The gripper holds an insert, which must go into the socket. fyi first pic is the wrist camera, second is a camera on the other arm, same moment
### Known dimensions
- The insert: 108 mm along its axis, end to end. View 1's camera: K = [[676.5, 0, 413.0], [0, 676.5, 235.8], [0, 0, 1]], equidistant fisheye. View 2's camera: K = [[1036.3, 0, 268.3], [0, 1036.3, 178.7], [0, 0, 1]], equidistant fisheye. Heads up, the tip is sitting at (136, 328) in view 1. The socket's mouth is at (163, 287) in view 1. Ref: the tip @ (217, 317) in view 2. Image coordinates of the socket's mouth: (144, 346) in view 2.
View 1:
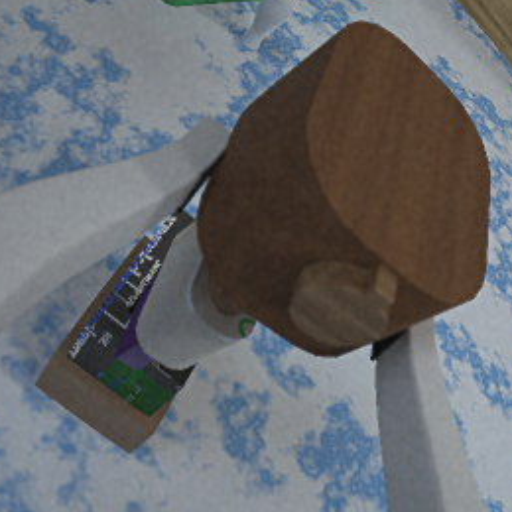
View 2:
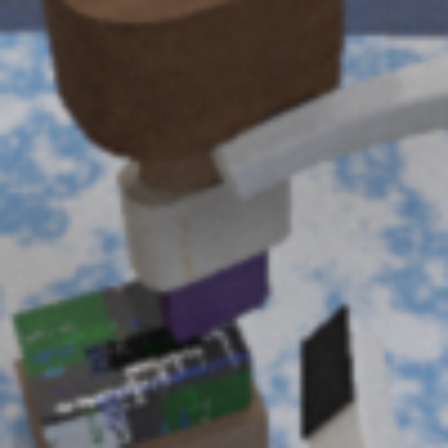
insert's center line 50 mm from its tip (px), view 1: (232, 265)
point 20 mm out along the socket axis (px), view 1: (189, 256)
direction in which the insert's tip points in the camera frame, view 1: [-0.74, 0.39, 0.54]
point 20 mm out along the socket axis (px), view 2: (138, 304)
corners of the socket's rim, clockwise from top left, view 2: (83, 348), (194, 316), (205, 344), (93, 378)
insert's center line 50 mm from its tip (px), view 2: (206, 171)
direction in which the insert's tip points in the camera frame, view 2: [0.02, 0.76, 0.65]
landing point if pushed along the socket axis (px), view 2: (217, 324)
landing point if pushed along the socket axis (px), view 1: (133, 332)
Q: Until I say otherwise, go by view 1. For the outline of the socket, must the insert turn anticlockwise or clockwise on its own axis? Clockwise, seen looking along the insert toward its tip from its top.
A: clockwise
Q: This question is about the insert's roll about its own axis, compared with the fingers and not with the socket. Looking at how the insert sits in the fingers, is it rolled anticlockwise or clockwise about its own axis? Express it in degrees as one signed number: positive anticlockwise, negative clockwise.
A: 10
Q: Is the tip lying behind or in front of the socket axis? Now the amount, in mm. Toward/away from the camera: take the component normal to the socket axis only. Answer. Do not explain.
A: in front, 20.1 mm
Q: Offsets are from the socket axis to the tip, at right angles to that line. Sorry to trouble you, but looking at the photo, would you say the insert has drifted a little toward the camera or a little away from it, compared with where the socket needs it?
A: toward
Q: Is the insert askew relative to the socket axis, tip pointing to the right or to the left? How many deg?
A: left, 9 deg
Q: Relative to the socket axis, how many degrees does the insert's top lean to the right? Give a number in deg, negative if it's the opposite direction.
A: 9
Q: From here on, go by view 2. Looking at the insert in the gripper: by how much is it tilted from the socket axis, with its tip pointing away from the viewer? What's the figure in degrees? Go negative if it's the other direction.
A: -9
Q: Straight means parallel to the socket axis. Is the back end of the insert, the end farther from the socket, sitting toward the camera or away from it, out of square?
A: Away from it
